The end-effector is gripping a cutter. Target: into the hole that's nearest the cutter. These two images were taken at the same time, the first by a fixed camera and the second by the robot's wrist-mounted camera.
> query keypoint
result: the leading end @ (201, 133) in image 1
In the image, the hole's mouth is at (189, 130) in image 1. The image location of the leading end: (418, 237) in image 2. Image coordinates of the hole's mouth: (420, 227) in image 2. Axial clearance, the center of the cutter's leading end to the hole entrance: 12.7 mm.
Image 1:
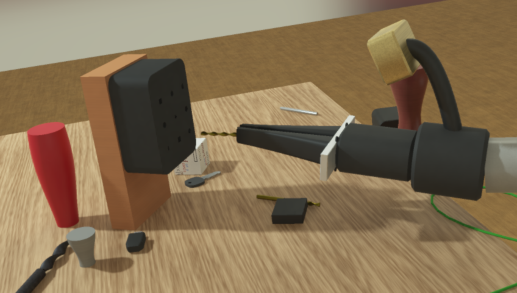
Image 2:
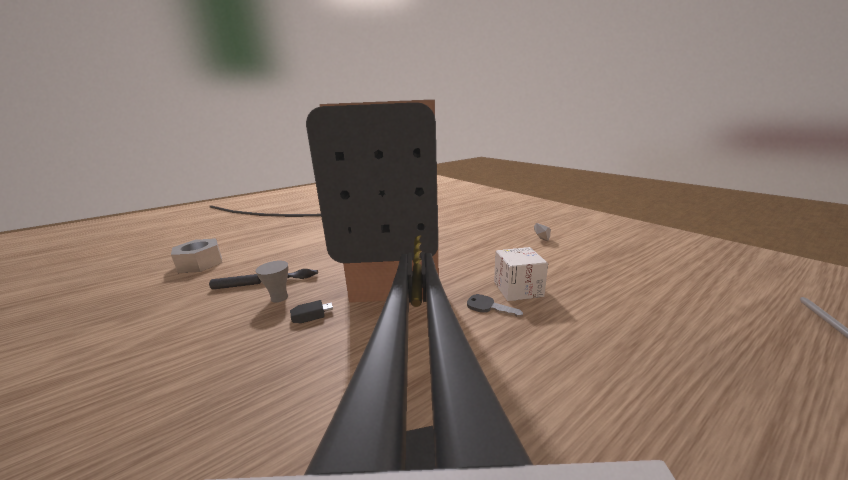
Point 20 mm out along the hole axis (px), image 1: (209, 131)
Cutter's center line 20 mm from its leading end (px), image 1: (220, 134)
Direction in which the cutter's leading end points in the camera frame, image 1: [-0.92, -0.04, 0.38]
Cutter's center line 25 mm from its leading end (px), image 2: (417, 256)
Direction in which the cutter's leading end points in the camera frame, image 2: [-0.01, -0.38, 0.92]
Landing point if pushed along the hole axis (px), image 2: (417, 229)
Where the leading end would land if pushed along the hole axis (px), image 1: (189, 133)
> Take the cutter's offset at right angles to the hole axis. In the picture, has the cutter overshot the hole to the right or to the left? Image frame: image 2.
It has overshot to the left.
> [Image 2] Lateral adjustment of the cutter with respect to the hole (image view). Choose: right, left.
Right
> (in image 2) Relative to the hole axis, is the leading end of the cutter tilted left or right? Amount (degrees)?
Right, 1°
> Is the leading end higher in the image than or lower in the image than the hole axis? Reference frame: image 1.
Lower
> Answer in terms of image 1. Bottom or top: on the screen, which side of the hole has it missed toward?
bottom
